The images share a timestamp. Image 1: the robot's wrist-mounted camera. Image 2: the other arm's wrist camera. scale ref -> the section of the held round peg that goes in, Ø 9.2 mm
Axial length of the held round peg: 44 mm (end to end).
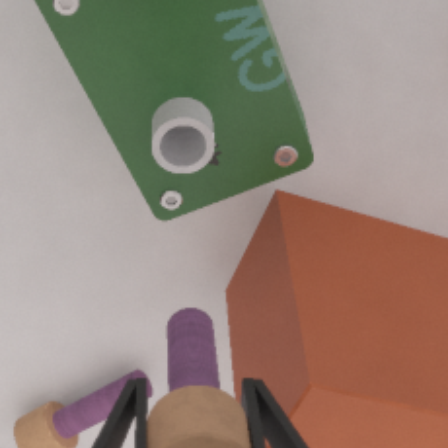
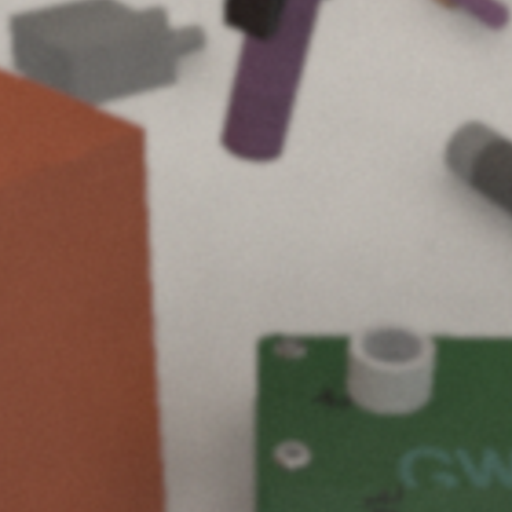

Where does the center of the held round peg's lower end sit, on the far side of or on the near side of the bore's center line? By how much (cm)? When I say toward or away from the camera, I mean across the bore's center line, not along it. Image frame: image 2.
0.73 cm to the far side
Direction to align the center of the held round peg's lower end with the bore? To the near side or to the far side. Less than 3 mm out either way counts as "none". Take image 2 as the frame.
Near side
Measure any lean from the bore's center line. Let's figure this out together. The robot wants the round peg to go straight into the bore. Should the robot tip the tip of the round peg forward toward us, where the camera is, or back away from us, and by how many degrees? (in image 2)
Forward toward us, 5 degrees.
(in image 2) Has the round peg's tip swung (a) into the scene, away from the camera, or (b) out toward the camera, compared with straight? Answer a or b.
a
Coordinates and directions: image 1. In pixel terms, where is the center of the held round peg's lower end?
(190, 327)
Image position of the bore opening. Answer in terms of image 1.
(183, 146)
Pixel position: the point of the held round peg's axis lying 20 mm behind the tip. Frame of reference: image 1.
(194, 386)
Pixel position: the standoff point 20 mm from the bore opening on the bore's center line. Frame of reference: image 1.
(185, 204)
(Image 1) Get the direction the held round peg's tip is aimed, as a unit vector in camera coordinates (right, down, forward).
[0.00, -0.55, 0.83]
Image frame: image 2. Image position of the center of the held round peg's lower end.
(251, 145)
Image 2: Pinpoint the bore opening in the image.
(392, 345)
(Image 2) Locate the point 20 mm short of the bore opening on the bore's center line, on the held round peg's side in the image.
(401, 228)
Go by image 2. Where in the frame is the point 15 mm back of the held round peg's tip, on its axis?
(273, 52)
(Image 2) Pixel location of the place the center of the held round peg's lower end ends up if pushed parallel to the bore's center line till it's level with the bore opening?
(250, 313)
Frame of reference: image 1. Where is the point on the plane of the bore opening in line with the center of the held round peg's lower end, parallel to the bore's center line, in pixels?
(186, 238)
